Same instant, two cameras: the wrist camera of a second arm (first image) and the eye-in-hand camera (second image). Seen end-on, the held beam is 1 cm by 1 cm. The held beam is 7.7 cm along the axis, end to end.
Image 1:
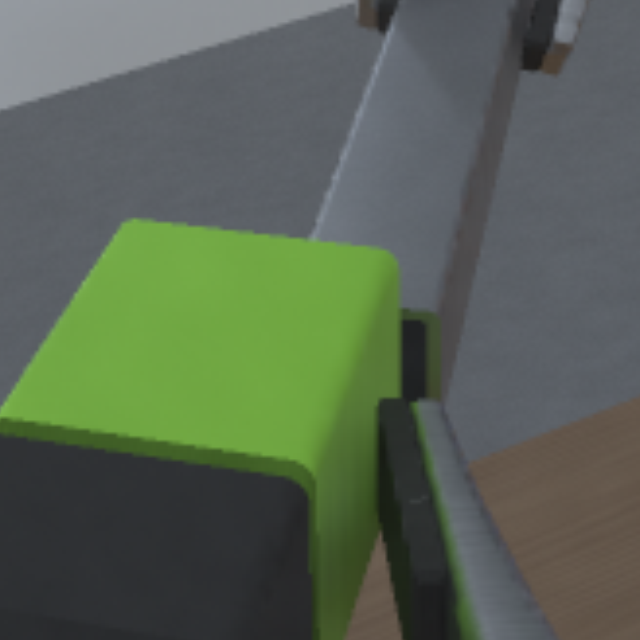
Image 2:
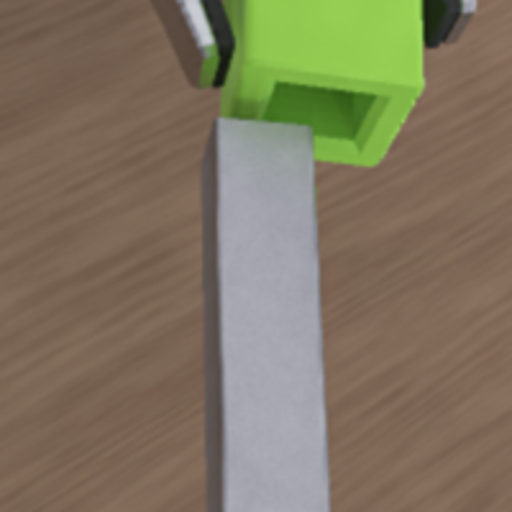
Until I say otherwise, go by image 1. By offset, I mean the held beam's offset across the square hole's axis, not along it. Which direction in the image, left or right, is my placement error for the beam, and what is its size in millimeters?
Right, 6 mm

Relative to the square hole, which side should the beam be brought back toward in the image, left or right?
Left

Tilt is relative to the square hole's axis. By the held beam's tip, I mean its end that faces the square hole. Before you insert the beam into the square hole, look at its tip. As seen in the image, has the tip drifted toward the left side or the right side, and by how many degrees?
The right side, 3 degrees

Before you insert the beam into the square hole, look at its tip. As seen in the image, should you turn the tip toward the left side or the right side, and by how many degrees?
The left side, 3 degrees

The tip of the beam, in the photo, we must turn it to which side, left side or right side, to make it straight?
left
